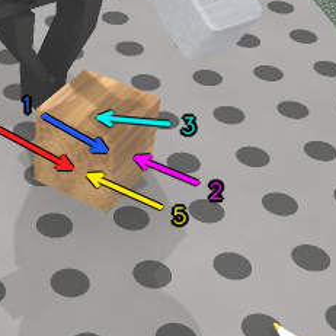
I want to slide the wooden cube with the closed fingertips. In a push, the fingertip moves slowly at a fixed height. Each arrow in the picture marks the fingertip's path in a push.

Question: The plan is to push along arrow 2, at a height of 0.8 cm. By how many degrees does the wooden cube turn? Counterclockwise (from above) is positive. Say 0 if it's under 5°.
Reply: 12
